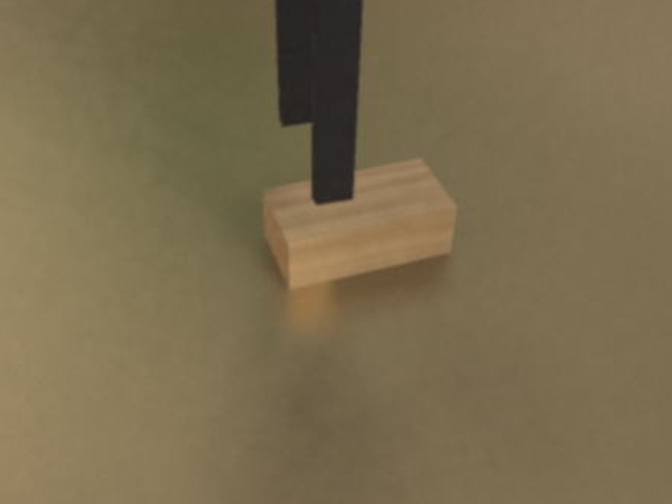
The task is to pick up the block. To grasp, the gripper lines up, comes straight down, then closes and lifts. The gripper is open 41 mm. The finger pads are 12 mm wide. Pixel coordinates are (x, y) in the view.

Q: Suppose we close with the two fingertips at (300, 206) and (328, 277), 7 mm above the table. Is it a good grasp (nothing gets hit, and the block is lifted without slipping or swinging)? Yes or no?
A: Yes
